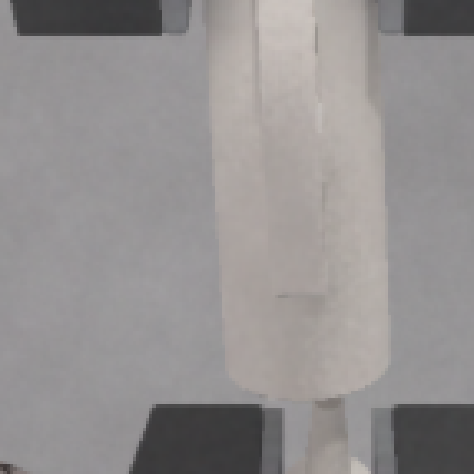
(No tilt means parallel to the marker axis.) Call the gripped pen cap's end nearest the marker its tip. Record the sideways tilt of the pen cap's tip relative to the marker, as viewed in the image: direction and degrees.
Right, 2.1°
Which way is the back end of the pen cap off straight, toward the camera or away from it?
Away from the camera, by 11.8°.
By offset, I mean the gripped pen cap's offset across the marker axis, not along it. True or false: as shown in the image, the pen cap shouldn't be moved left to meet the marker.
True
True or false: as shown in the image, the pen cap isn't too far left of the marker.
False
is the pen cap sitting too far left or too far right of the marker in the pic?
too far left
